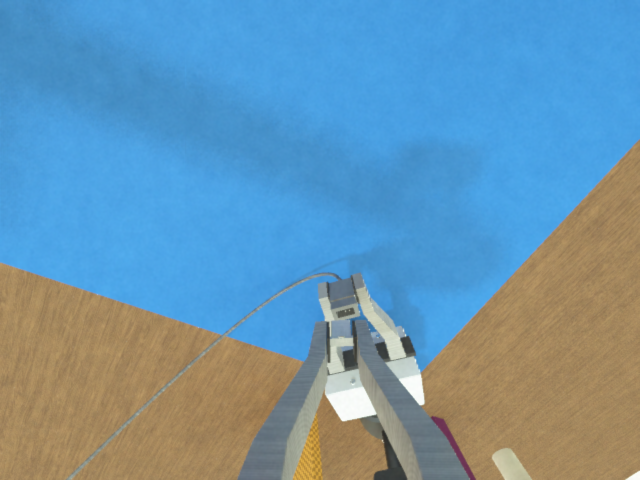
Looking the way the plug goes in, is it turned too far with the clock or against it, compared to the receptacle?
With it
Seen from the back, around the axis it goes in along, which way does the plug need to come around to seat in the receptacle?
Counterclockwise
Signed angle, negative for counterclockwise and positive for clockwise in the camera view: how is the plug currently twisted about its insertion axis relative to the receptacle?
12°
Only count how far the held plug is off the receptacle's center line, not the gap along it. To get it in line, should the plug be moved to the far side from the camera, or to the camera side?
To the far side from the camera, 1.6 mm.
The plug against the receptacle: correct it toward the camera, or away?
away
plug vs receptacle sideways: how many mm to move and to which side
4.2 mm, right
